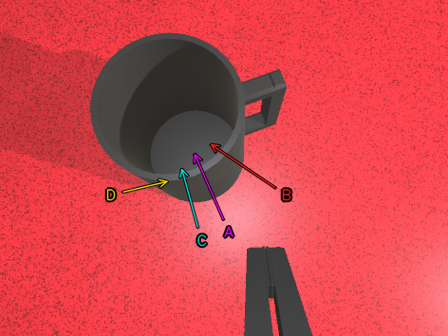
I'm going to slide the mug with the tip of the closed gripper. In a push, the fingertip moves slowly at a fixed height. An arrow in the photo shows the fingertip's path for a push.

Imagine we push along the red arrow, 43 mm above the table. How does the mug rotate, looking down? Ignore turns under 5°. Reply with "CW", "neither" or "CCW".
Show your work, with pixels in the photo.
The push goes from (275, 187) to (211, 144).
In the photo, it goes mostly left.
The center of mass is at (195, 136).
The push's line passes through the center of mass.
Pushing left, through the center of mass, slides it with almost no turn.
Answer: neither
